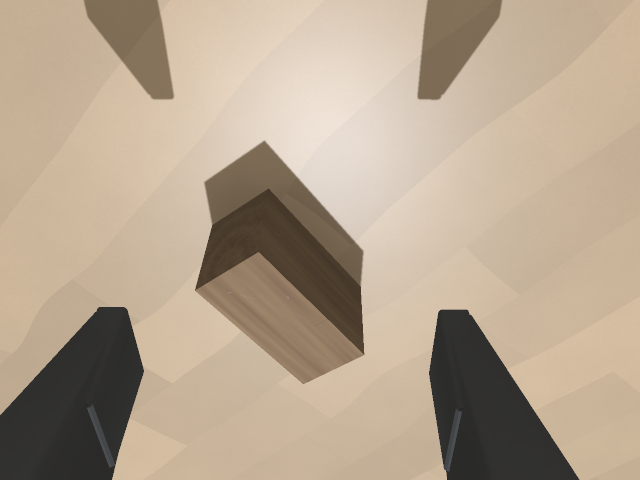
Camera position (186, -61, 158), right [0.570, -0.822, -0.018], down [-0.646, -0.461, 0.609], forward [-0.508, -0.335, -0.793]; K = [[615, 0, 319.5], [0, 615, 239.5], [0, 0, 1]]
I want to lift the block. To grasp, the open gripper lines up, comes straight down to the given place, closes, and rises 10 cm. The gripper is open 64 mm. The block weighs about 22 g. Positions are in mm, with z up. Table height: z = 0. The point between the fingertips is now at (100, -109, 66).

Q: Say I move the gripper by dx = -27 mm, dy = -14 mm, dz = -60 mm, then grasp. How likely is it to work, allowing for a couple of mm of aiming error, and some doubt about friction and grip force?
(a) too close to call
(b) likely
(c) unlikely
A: b

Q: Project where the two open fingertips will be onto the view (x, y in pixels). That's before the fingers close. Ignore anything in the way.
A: (189, 268) and (386, 269)

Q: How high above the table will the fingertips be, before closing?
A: 6 mm

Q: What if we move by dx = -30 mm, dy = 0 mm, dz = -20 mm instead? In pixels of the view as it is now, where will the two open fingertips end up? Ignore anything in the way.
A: (108, 349) and (348, 351)

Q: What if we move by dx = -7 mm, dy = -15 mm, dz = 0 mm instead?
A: (184, 384) and (462, 387)

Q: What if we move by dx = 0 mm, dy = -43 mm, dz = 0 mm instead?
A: (302, 413) and (570, 416)
